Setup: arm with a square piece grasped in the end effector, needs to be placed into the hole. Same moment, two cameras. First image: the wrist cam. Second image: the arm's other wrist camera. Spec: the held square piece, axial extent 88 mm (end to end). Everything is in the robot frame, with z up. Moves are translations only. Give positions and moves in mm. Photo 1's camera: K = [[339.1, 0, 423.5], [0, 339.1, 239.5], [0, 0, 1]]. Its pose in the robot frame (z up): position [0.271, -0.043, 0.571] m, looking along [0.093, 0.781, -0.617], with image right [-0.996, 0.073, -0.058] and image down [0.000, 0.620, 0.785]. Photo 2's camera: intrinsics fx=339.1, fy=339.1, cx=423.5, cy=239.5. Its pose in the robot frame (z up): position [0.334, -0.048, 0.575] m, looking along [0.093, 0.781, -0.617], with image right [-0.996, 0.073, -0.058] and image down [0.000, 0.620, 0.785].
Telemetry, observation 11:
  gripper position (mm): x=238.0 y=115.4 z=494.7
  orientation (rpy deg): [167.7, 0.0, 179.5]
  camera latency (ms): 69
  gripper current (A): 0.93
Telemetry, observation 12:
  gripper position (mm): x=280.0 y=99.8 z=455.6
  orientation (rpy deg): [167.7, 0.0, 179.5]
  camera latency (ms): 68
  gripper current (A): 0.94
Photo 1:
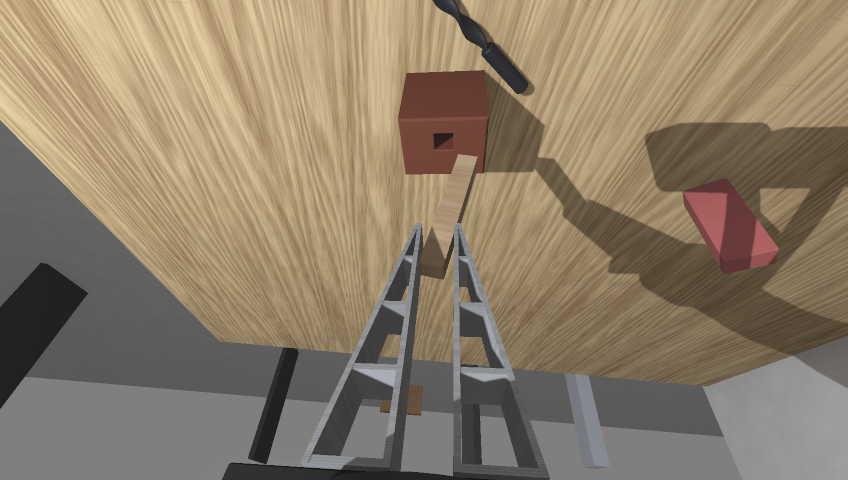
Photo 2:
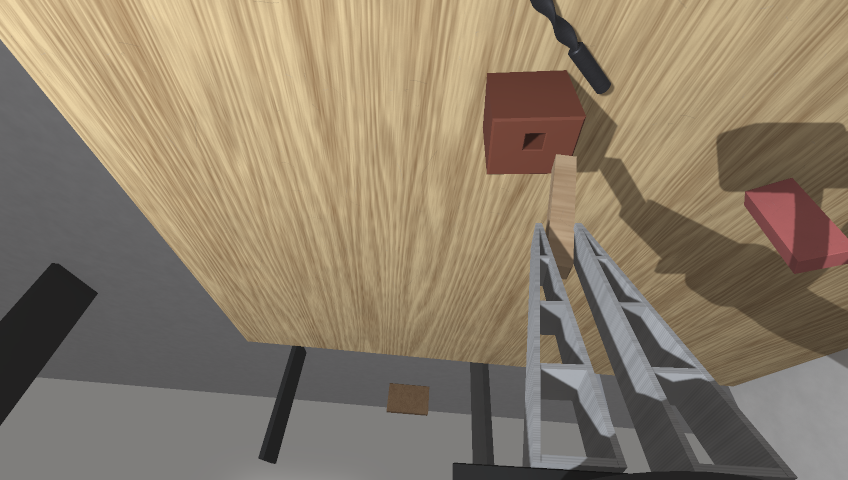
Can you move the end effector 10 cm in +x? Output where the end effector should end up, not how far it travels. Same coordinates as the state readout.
x=380.0 y=99.8 z=455.6
